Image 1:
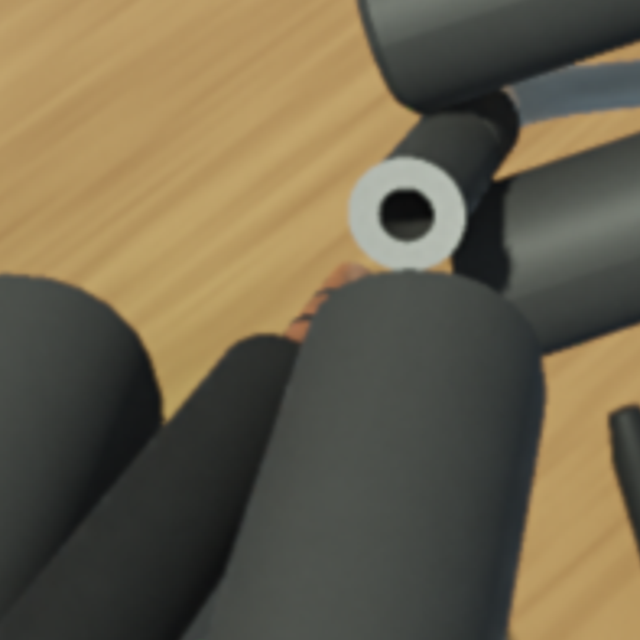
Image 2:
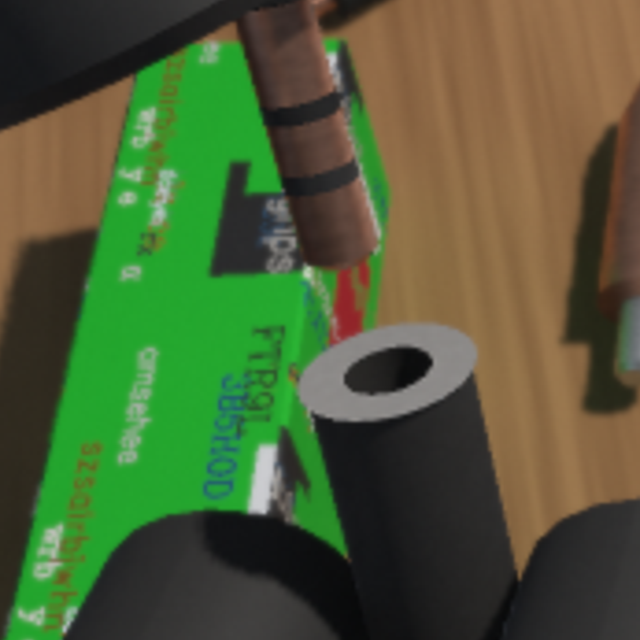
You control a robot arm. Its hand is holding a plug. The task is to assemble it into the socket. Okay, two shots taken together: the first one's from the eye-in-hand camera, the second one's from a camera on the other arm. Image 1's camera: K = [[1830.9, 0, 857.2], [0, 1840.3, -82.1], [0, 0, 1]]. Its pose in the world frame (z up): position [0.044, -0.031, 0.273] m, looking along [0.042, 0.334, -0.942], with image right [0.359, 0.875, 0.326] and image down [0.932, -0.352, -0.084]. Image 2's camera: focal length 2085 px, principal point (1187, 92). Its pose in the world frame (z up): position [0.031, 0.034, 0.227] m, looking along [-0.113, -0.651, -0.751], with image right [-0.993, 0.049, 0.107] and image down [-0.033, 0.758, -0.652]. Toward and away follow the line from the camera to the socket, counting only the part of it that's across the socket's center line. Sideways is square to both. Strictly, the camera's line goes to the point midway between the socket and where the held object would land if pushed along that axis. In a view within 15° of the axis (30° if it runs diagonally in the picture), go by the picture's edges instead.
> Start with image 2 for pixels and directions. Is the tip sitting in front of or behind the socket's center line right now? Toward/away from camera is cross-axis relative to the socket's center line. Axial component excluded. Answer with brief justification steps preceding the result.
Image 2: tip at (344, 261), socket at (388, 371)
Image 1: tip at (356, 281), socket at (406, 214)
Let g be the gap along the axis, d the offset away from image 2's camera, and s the offset to the right in image 2
s ≈ -0.8 mm
In image 2 it looks 5.7 mm out along the axis: 0.85 g + 0.52 d = 5.7
In image 1 it looks 5.6 mm out along the axis: 0.38 g + 0.91 d - 0.17 s = 5.6
Solving: g = 4.1 mm, d = 4.3 mm
Final answer: behind
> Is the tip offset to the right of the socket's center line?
no
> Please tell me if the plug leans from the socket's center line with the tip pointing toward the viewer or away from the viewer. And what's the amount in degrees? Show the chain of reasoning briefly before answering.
If it were straight, the plug would be seen about 61° from end-on
It's seen about 71° from end-on
Its tail end leans 71 - 61 = 10° away from the viewer, so its tip points toward the viewer
Final answer: 10° toward
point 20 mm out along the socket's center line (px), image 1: (327, 319)
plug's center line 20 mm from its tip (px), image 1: (234, 443)
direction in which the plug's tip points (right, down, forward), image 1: [0.09, -0.28, 0.95]
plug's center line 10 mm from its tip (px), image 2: (289, 69)
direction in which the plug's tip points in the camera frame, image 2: [0.12, 0.94, 0.33]
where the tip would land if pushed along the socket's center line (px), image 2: (361, 331)
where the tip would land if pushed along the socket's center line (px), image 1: (371, 261)
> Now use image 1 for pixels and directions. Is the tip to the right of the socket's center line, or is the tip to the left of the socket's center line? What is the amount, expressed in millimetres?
2.6 mm left
